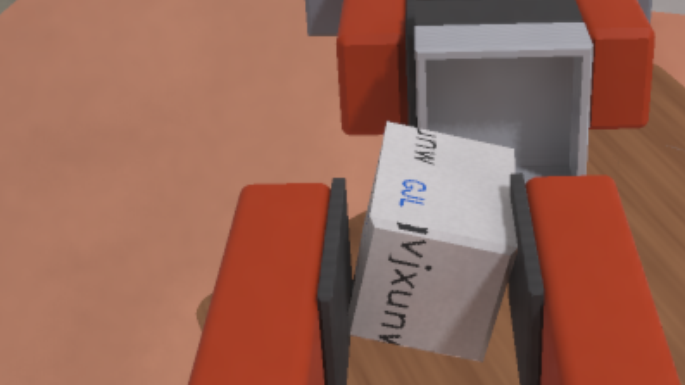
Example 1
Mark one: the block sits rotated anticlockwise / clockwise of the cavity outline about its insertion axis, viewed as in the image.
clockwise
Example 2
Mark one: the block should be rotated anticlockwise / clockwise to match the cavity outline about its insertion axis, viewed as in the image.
anticlockwise
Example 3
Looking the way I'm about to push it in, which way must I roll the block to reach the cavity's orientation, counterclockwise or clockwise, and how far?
Counterclockwise, 14°.
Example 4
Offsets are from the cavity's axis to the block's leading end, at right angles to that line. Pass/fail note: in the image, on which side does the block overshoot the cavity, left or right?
Left
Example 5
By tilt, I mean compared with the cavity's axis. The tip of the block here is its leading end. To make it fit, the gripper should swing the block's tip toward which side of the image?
Left
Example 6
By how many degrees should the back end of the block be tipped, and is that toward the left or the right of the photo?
4°, toward the right.
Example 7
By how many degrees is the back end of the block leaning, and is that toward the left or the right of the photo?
4°, toward the left.
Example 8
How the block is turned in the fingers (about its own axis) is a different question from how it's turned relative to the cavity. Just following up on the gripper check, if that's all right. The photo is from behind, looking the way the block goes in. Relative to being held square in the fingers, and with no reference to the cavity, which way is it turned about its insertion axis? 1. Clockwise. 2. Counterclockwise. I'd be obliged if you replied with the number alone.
1
